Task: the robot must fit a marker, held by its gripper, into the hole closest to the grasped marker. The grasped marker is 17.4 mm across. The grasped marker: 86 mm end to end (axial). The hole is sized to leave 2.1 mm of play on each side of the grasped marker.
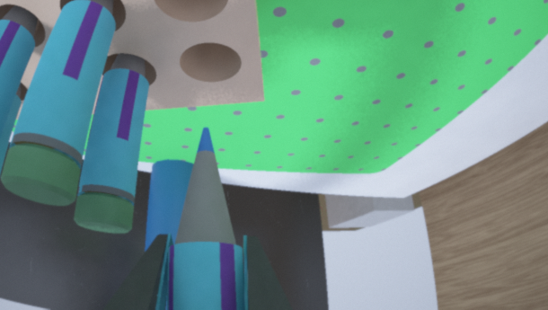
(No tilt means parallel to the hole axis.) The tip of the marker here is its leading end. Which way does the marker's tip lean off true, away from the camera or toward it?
Away

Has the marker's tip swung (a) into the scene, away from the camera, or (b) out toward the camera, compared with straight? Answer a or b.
a

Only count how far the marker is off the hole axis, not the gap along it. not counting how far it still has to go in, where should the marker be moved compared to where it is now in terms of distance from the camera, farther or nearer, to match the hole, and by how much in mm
farther, 5.5 mm

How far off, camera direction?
5.5 mm too close to the camera.

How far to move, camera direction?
5.5 mm away from the camera.

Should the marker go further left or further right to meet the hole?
right

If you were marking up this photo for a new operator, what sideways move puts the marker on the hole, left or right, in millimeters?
Right, 0.6 mm

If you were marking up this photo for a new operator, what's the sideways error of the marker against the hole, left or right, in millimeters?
Left, 0.6 mm
